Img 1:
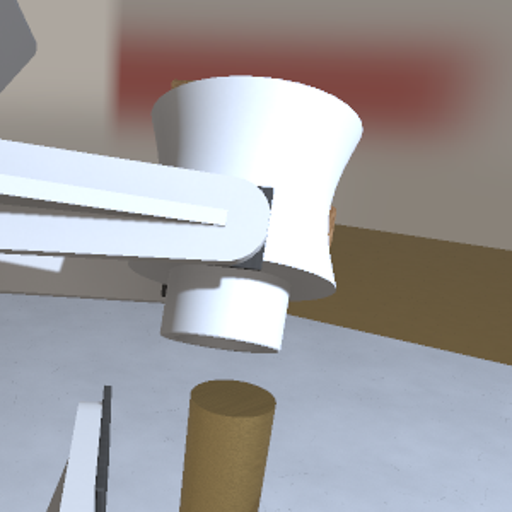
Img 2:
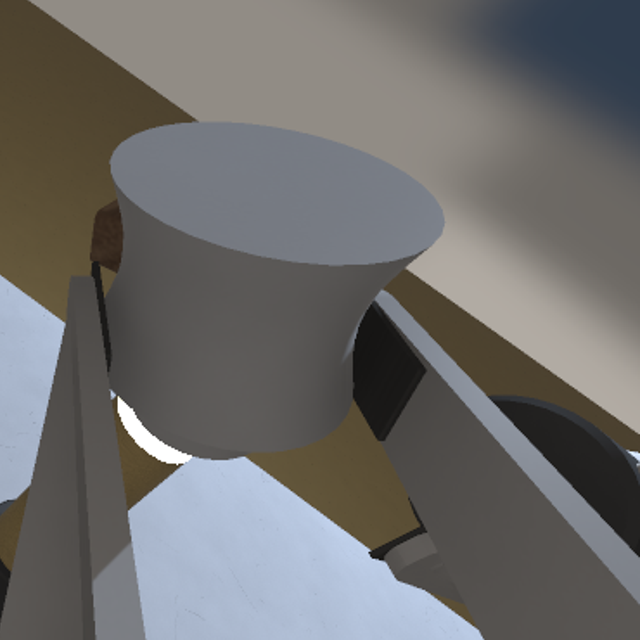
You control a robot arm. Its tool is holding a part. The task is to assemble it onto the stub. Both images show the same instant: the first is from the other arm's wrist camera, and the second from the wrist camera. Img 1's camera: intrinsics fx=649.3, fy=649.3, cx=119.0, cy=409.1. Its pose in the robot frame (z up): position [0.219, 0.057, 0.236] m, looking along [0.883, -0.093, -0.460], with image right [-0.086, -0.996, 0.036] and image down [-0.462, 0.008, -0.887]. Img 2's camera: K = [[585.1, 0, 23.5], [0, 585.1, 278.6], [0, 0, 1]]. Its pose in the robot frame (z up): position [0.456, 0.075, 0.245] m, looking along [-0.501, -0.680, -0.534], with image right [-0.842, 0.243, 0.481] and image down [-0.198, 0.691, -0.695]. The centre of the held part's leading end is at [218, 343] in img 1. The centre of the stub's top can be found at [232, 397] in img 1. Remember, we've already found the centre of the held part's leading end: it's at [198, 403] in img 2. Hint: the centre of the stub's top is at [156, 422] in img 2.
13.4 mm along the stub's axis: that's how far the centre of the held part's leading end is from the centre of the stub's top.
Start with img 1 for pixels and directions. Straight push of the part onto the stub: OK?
Not yet. Swing the part's rear end 2° left and 27° toward the camera, pivoting on its leading end. Move the part 4.8 mm right. Then guide it straight on.
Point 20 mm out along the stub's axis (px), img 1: [243, 319]
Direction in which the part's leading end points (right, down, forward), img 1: [-0.16, 0.99, 0.02]
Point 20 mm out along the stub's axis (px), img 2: [214, 367]
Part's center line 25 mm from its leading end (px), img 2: [227, 308]
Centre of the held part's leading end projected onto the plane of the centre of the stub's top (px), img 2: [159, 439]
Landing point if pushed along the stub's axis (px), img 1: [213, 394]
